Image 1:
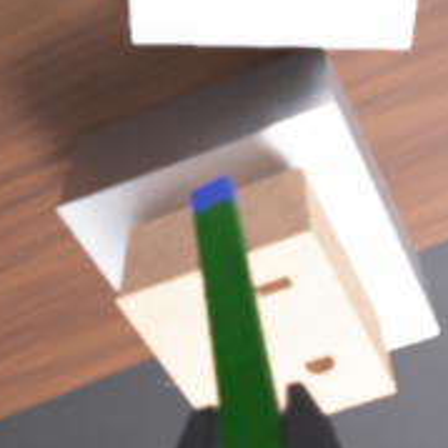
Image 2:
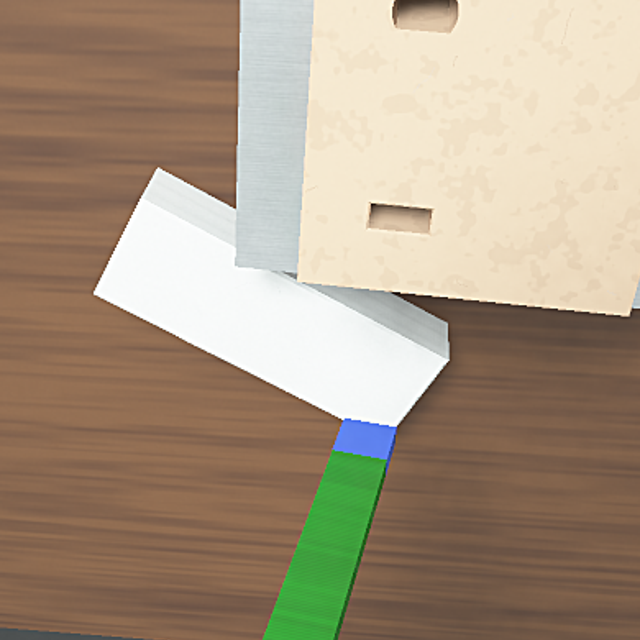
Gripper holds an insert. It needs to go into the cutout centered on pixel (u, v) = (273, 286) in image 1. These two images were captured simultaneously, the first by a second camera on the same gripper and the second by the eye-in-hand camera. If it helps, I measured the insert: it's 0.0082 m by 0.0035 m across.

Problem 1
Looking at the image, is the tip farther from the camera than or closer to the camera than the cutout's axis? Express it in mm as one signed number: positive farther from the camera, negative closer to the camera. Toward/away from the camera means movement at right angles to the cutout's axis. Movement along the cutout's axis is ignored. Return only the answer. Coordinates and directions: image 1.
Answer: -31.4

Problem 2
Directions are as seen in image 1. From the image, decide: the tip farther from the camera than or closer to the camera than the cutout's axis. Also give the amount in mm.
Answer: Closer, 31.4 mm

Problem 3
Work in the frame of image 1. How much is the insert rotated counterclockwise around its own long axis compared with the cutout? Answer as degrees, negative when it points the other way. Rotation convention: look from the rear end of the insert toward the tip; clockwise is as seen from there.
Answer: 2

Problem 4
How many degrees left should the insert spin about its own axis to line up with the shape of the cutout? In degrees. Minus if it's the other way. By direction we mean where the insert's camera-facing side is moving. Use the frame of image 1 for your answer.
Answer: -2

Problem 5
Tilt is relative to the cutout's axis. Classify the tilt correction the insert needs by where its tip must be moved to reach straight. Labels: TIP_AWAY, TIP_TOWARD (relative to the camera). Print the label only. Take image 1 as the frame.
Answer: TIP_TOWARD

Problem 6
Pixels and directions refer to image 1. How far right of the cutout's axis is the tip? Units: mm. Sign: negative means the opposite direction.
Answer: -13.2

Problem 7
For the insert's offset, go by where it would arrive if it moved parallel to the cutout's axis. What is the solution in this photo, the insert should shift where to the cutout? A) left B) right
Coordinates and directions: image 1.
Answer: B

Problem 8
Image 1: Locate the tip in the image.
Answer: (211, 189)

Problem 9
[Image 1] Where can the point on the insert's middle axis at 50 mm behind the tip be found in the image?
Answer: (243, 370)

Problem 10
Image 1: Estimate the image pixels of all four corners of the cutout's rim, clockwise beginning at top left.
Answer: (253, 287), (288, 275), (294, 286), (260, 298)

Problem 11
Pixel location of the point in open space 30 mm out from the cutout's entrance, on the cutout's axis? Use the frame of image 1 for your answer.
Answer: (279, 394)

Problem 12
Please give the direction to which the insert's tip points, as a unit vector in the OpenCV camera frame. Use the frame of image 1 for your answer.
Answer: [-0.18, -0.46, 0.87]

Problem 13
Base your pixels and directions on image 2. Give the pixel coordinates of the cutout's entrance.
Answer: (399, 219)

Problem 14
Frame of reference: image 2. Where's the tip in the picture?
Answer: (369, 431)

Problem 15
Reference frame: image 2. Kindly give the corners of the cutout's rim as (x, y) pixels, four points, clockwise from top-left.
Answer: (370, 204), (432, 210), (428, 235), (367, 229)

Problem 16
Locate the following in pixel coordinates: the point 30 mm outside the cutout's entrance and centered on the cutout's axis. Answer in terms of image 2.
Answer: (391, 336)

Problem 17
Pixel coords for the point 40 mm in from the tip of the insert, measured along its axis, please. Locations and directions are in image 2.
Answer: (305, 625)

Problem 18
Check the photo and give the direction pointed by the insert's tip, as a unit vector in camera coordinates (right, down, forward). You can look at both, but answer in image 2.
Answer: [0.25, -0.55, 0.79]

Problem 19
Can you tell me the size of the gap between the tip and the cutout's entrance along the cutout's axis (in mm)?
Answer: 4.5 mm

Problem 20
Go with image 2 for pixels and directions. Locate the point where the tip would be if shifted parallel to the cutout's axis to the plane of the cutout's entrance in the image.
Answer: (371, 413)

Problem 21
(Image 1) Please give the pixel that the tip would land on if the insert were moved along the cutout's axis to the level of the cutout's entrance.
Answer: (212, 176)

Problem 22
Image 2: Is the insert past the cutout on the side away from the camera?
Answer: Yes

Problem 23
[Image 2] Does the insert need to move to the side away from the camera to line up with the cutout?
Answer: No
